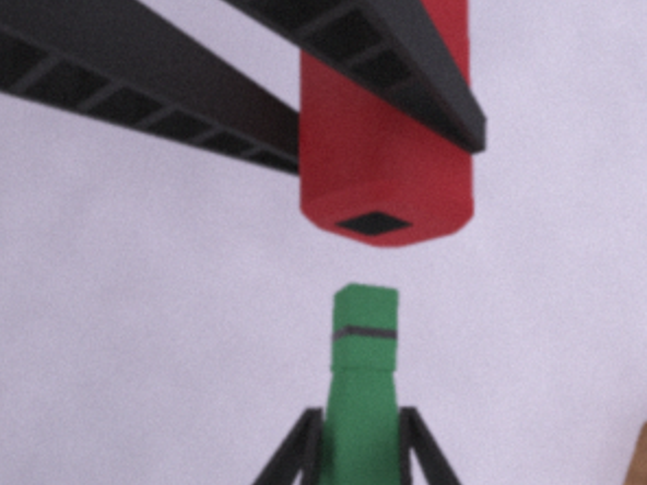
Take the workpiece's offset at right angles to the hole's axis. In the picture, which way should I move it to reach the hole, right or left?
right
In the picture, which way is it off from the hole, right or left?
left
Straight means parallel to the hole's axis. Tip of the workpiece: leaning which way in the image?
Right
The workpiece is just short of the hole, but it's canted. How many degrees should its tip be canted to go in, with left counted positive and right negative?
+2.4°
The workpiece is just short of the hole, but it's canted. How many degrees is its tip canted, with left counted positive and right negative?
-2.4°
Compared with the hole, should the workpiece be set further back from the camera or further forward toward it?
Further forward
